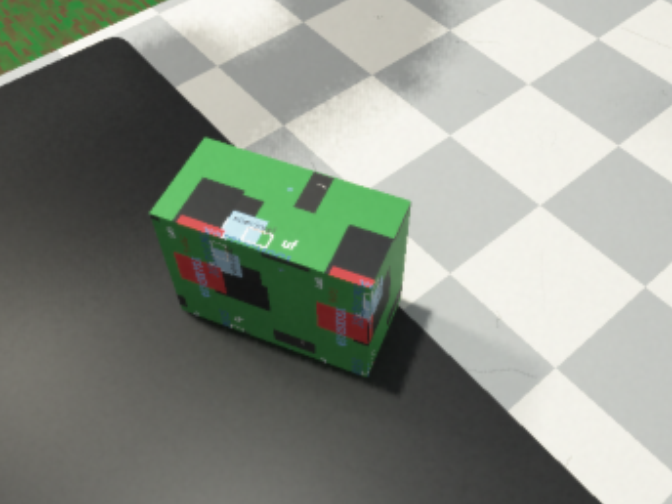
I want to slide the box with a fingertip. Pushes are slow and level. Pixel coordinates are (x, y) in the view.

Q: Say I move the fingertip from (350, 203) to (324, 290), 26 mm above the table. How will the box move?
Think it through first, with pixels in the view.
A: In the view, it goes mostly down.
The center of mass is at (287, 259). Projected to the push's height, it's at (288, 264).
The push's line passes right of the center of mass.
Pushing down, right of the center of mass, turns it clockwise.
Answer: It slides, and turns clockwise by about 40° (seen from above).
